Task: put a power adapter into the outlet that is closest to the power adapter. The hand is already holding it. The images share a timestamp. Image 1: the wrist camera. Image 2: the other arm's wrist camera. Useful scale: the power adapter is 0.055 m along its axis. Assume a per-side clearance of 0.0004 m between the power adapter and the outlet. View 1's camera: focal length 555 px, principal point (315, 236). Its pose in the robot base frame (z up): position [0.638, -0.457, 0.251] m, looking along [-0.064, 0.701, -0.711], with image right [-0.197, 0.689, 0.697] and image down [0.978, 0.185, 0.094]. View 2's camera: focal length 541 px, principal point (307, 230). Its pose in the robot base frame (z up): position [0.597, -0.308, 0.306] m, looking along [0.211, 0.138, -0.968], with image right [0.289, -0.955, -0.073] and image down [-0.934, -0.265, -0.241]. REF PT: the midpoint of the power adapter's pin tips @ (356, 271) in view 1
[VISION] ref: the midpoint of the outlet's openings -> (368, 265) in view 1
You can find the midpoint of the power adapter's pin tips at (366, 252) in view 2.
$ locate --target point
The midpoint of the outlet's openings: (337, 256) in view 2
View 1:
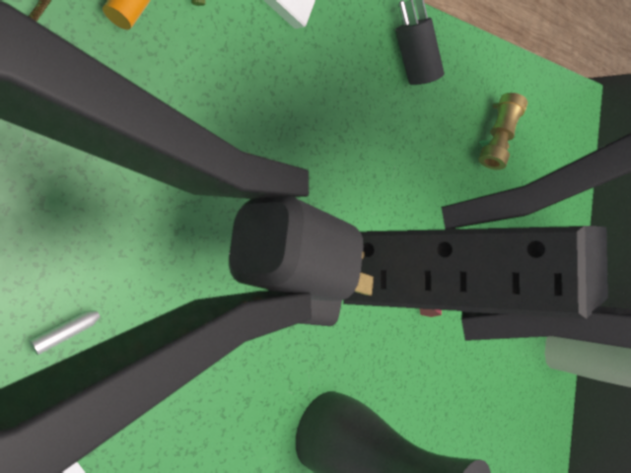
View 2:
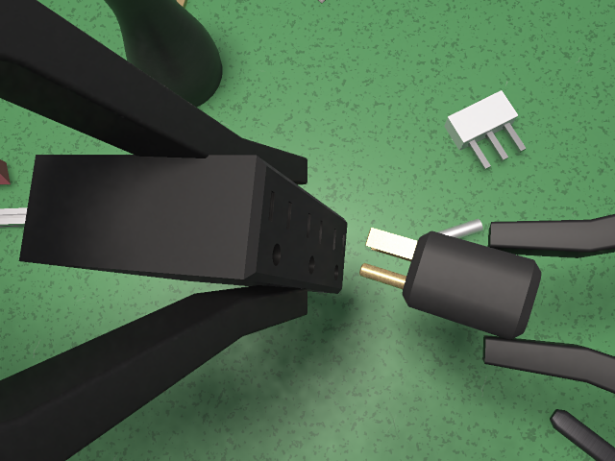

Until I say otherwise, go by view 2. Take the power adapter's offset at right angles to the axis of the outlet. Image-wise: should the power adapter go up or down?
Down

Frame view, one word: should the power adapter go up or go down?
down

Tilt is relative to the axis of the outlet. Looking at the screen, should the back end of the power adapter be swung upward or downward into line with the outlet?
upward

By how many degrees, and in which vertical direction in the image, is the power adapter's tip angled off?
14° up

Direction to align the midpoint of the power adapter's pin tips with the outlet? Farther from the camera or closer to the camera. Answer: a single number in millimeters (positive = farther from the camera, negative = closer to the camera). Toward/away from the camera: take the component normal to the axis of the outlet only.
0.6

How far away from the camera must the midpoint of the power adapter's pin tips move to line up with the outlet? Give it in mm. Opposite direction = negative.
0.6
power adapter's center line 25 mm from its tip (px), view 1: (317, 258)
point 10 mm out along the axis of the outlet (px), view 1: (355, 266)
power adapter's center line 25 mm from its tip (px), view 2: (437, 274)
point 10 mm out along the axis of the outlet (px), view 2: (365, 257)
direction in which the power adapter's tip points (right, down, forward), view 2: [-0.92, -0.28, 0.29]
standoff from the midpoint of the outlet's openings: 10.3 mm
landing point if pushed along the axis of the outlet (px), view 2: (337, 251)
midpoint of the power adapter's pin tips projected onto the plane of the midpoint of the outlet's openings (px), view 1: (369, 269)

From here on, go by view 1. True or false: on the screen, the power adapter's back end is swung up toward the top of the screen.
True
